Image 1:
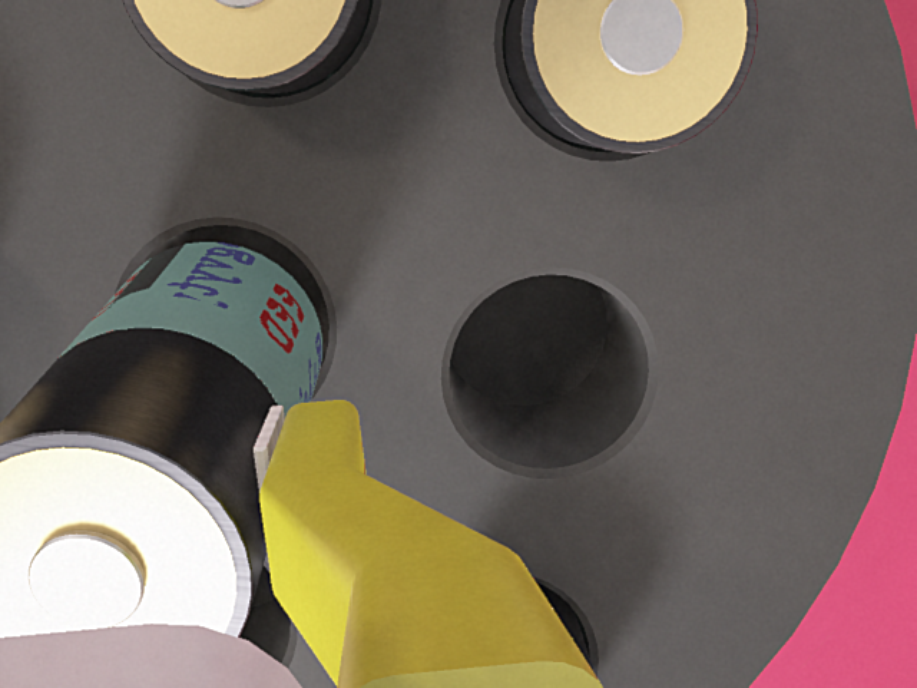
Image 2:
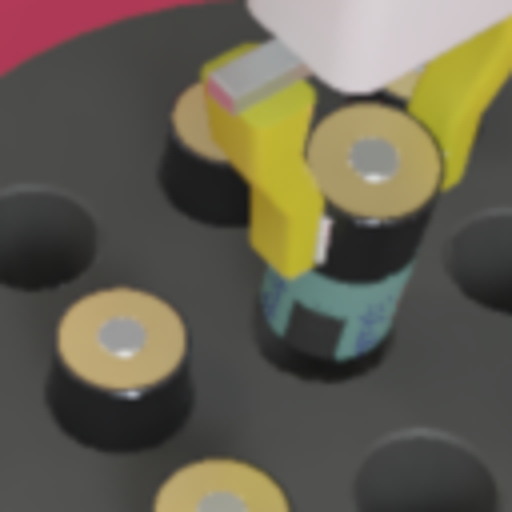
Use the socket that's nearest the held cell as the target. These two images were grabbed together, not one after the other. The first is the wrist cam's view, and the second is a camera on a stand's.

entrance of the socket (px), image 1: (224, 329)
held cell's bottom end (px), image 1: (218, 341)
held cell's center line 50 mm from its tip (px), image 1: (122, 516)
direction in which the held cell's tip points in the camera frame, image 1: [-0.01, -0.39, 0.92]
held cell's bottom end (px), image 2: (327, 300)
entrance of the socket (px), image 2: (322, 325)
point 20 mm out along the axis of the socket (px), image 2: (329, 273)
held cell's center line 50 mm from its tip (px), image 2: (364, 188)
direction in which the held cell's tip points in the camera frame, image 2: [-0.08, 0.43, 0.90]
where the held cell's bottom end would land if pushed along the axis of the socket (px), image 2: (324, 324)
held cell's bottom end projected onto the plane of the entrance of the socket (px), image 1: (228, 329)
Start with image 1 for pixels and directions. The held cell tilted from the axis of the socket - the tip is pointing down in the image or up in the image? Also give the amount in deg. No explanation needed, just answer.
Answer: up, 10.0°
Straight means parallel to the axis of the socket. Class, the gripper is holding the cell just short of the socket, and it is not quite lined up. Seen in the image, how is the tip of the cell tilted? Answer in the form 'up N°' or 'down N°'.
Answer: up 10.0°
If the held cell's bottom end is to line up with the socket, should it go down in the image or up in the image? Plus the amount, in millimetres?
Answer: down, 0.1 mm
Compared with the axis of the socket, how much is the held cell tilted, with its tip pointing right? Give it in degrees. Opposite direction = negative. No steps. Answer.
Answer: +2.0
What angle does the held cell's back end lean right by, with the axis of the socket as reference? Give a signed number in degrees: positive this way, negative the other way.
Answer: -2.0
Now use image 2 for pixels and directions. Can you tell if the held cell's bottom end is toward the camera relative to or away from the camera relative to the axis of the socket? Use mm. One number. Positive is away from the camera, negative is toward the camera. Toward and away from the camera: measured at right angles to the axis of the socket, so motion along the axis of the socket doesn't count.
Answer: +0.5
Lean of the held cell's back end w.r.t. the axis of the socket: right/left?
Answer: right
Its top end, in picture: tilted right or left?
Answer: right
